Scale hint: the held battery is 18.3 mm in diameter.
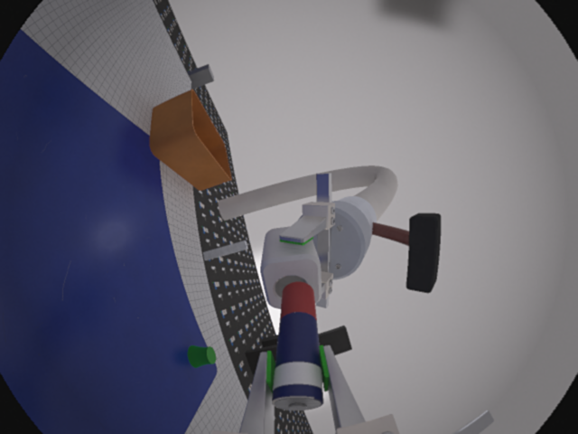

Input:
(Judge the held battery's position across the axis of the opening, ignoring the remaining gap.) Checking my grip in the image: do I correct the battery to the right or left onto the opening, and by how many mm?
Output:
Left, 4 mm
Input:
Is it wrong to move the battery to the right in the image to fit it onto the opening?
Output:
Yes
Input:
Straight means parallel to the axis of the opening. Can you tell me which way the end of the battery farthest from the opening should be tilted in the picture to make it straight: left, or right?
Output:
Right
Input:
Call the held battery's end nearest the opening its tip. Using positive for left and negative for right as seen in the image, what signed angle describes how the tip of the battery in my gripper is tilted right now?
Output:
-4°
